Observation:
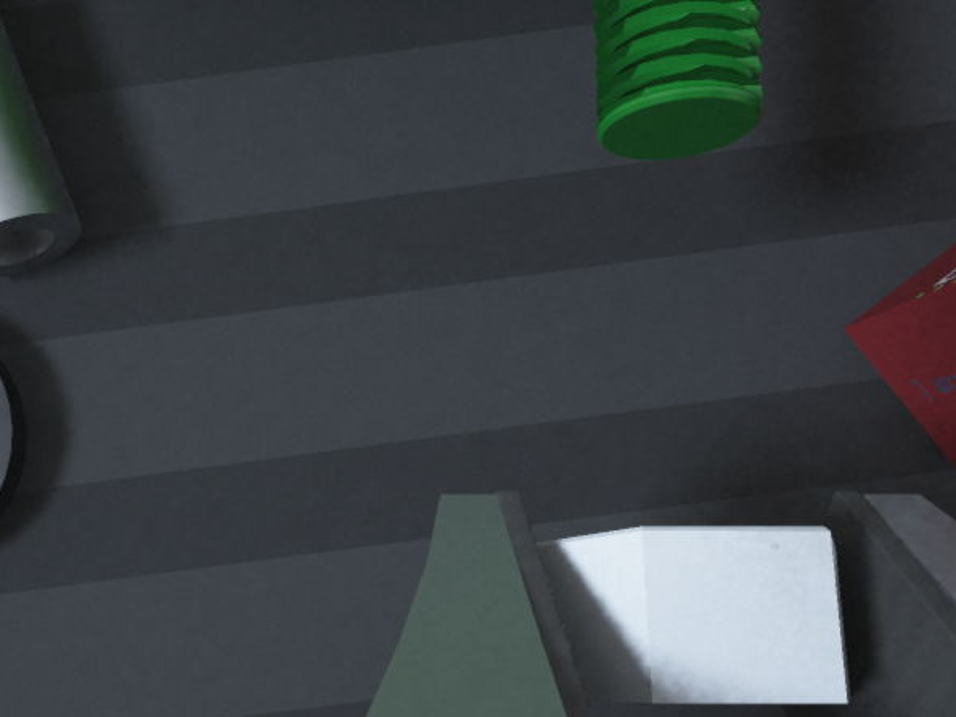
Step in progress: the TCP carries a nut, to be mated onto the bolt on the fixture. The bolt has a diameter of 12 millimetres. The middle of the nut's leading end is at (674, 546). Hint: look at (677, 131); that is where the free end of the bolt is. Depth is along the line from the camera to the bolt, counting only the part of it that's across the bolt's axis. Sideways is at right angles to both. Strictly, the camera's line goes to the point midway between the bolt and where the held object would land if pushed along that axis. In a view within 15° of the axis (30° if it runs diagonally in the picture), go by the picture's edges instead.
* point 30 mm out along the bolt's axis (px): (687, 531)
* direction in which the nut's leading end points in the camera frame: [0.00, -0.98, 0.18]
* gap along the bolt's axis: 31 mm
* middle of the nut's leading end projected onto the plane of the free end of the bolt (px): (663, 106)
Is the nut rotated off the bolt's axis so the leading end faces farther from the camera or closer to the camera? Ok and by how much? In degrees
7 deg farther
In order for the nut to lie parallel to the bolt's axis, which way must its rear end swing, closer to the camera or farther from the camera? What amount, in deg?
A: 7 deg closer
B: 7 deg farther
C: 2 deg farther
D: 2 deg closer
B
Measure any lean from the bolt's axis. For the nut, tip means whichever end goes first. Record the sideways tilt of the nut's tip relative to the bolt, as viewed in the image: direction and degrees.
Left, 2°
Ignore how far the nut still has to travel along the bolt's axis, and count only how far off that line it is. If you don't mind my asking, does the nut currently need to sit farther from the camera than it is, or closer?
farther
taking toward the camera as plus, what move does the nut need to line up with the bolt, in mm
-5 mm
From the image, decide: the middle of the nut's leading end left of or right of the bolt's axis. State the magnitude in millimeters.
1 mm left
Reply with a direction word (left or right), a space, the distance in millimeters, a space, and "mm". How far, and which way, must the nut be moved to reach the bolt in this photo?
right 1 mm
